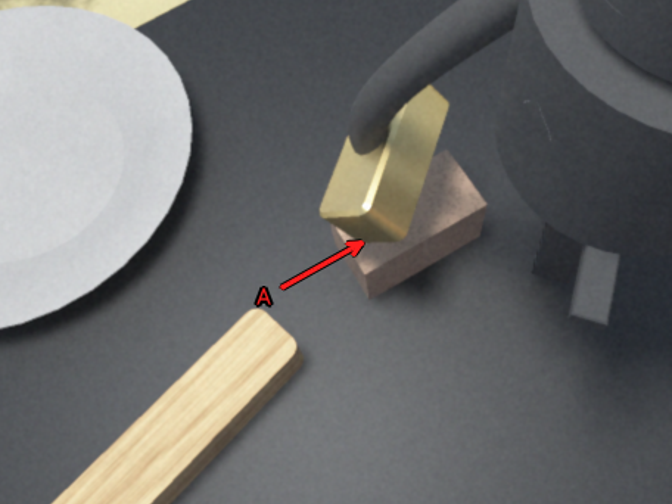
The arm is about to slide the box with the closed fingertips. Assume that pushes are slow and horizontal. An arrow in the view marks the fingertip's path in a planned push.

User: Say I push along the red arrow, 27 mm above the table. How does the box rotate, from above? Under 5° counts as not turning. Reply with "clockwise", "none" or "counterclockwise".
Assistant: none
